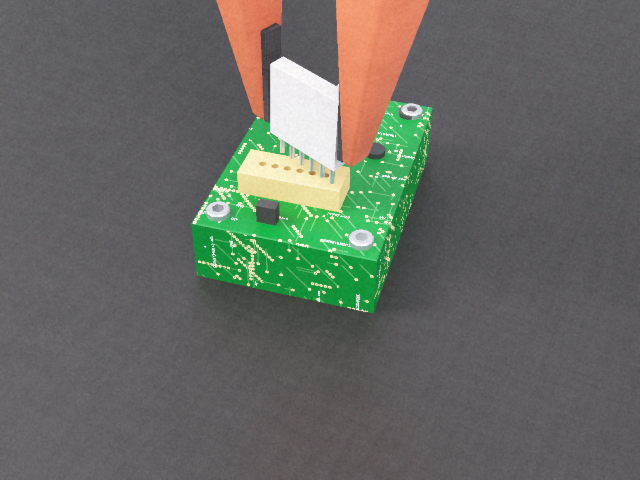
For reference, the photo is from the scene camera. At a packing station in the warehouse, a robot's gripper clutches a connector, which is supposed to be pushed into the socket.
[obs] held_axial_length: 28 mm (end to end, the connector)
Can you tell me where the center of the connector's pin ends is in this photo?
[306, 166]
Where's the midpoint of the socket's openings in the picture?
[293, 169]
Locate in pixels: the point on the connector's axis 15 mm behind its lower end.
[308, 121]
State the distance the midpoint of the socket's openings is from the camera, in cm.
25.2 cm
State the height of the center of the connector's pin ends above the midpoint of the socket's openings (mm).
3.9
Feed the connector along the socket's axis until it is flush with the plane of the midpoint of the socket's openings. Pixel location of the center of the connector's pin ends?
[306, 178]
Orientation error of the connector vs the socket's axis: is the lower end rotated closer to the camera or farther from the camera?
farther
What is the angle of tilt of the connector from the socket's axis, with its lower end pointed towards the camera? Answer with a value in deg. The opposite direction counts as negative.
-4
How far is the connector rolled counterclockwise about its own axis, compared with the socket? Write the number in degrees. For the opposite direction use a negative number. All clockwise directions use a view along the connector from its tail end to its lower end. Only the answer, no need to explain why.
-25
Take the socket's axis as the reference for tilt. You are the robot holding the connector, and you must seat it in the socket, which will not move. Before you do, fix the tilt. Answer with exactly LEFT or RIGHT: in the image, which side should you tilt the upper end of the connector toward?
LEFT
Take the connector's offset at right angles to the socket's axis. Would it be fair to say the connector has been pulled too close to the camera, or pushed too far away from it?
pulled
